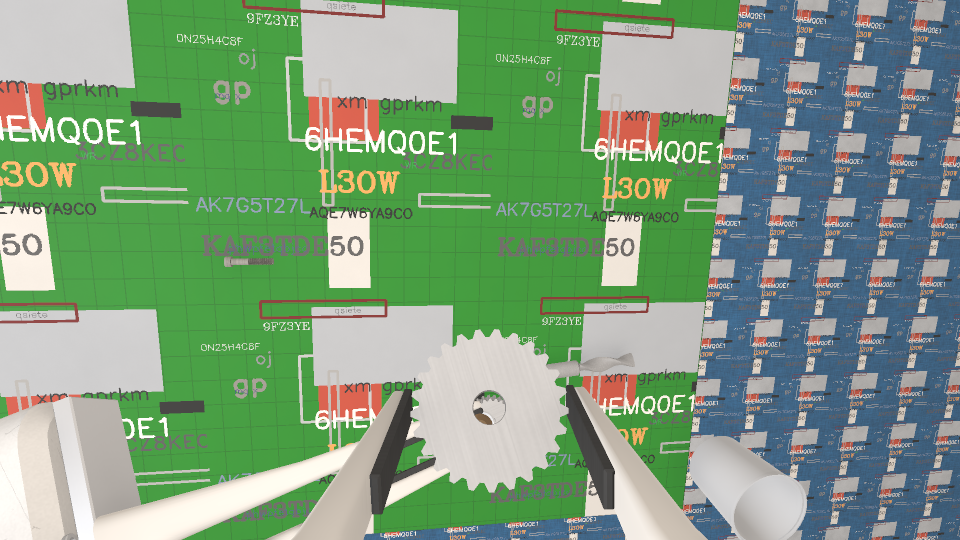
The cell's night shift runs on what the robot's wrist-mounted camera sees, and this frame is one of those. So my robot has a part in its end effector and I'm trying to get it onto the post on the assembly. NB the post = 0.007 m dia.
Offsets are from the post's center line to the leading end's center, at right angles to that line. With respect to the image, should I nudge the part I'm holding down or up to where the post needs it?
down
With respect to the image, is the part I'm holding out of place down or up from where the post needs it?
up
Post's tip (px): [480, 426]
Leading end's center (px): [489, 407]
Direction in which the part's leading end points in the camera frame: [0.02, 0.27, 0.96]
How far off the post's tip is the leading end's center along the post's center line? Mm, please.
Unclear when looking along the axis: about 0 to 10 mm. A look from the side would help.
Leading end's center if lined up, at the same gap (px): [480, 427]
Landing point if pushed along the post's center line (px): [489, 408]
